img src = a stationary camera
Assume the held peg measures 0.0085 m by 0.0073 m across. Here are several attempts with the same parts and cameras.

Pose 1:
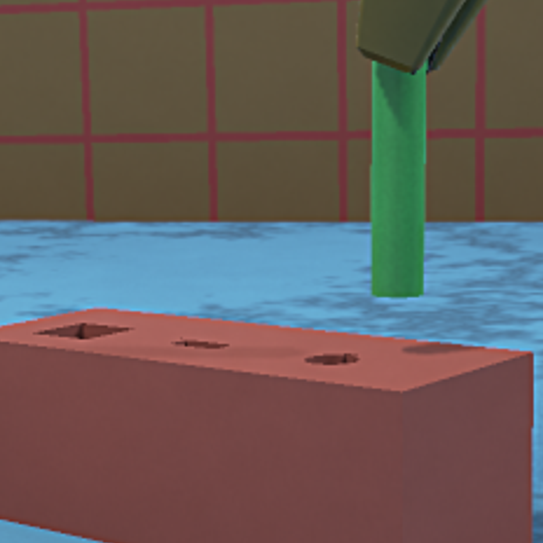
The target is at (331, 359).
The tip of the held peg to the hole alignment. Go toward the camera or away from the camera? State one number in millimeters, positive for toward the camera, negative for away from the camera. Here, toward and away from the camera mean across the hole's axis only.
+5
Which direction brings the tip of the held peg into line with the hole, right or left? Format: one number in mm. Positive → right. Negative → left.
-9
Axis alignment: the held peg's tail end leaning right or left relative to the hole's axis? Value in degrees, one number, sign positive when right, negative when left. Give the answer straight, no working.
+1
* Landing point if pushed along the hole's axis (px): (397, 353)
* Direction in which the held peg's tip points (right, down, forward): [0.01, 0.99, 0.16]

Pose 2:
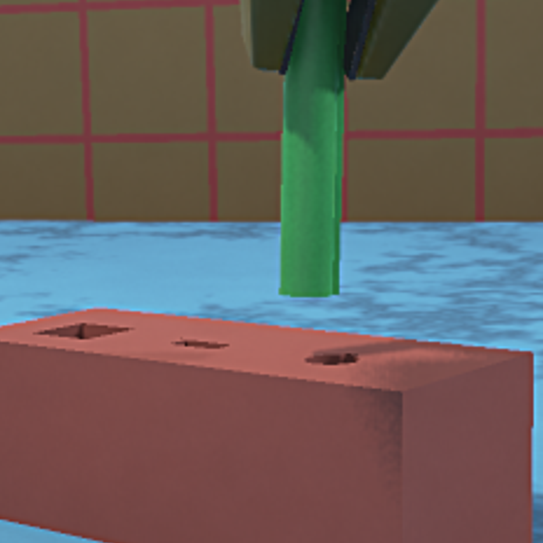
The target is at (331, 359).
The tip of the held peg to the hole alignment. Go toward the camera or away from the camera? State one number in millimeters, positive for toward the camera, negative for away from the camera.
+2
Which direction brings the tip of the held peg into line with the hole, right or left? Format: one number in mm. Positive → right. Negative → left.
+4
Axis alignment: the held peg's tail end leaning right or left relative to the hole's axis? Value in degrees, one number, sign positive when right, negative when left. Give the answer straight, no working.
+2
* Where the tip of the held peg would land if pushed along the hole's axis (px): (306, 357)
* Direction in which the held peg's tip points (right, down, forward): [-0.01, 0.99, 0.14]

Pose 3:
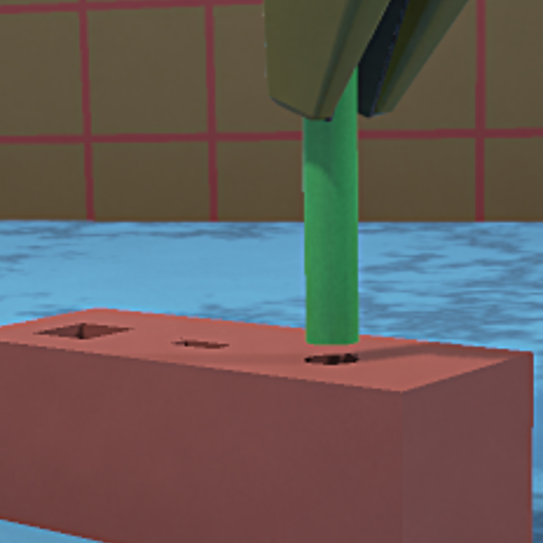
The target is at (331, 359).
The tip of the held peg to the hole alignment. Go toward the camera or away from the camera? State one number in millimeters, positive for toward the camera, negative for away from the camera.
0
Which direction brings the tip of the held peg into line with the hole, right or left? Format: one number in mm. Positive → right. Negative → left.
0
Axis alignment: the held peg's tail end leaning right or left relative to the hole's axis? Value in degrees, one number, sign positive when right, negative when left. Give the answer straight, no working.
0
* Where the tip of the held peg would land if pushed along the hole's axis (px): (332, 359)
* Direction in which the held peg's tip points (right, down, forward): [0.03, 0.98, 0.18]

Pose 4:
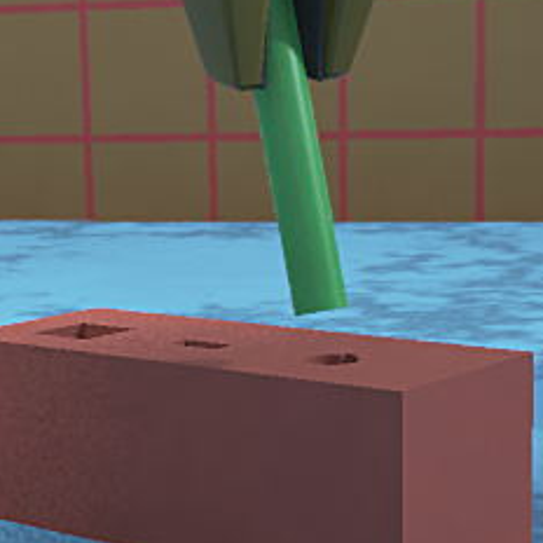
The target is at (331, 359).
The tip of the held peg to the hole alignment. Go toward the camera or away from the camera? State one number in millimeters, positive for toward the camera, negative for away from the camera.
-5
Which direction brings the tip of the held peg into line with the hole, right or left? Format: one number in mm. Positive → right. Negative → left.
+1
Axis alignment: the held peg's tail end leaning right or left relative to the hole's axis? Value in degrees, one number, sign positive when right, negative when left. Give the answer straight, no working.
-10
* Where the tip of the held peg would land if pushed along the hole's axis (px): (322, 366)
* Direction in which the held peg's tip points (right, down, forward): [0.18, 0.98, 0.04]

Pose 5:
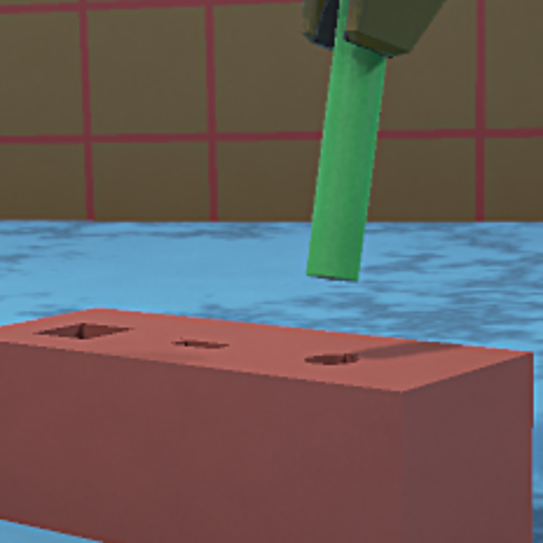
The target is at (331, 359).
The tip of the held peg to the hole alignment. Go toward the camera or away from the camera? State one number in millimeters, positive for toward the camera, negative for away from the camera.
0
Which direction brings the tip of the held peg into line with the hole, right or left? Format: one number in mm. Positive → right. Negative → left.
0
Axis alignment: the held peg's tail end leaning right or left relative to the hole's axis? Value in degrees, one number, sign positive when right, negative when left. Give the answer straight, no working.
+8
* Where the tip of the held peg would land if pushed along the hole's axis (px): (332, 359)
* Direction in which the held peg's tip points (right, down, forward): [-0.13, 0.99, -0.01]

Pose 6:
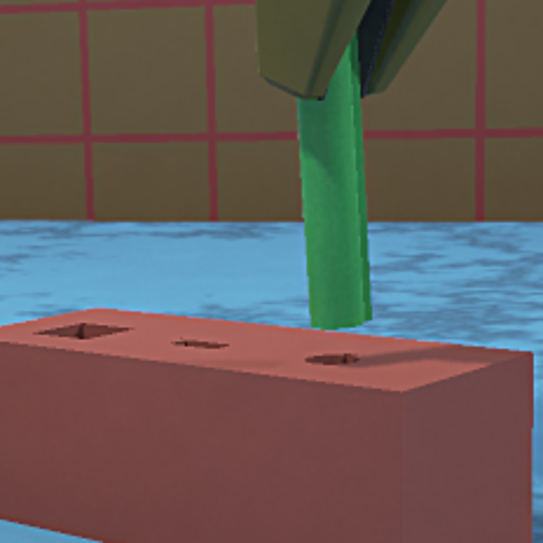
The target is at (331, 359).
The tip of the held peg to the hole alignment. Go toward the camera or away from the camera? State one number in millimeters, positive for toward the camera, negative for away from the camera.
-4
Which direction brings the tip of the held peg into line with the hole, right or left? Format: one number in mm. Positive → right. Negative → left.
-1
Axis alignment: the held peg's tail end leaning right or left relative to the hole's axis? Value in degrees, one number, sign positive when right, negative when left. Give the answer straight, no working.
-3
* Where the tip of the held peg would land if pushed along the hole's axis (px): (337, 364)
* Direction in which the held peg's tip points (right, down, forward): [0.08, 0.98, 0.20]

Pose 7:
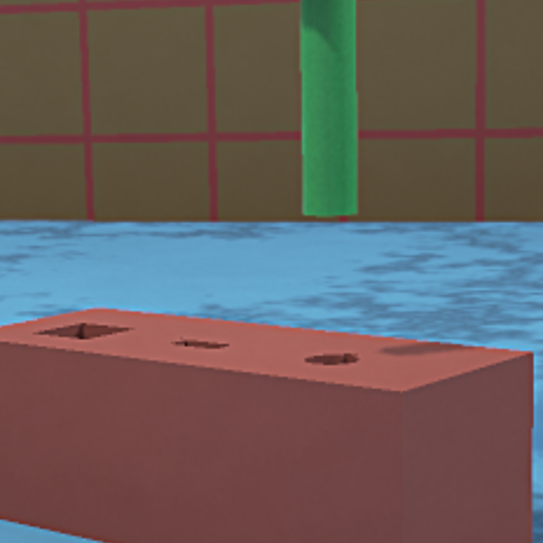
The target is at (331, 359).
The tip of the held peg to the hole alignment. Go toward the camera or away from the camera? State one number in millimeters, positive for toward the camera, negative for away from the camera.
0
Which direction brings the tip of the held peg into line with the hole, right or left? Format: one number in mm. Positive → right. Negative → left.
0
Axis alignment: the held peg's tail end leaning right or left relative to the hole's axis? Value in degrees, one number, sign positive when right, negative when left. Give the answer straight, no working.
0
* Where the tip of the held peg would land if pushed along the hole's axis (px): (331, 359)
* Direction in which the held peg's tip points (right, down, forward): [0.03, 0.98, 0.18]

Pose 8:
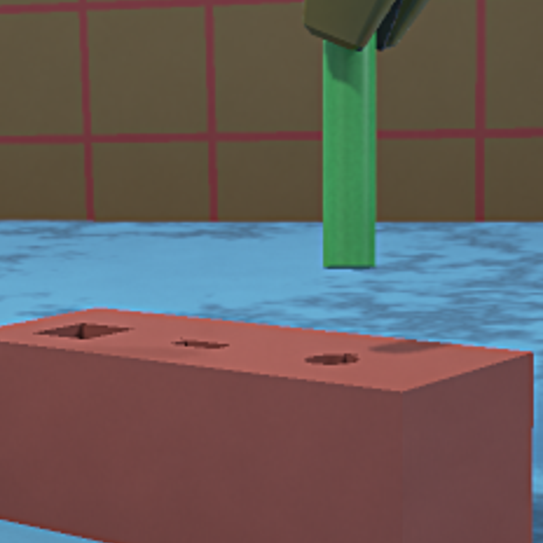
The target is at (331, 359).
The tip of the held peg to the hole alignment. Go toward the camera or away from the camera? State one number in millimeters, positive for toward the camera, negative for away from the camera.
+4
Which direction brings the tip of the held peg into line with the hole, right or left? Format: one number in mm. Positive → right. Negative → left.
-3
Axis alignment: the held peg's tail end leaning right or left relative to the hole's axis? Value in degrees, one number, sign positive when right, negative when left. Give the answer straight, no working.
+1
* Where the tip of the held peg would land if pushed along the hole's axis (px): (350, 354)
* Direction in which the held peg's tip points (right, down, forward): [0.00, 1.00, -0.02]
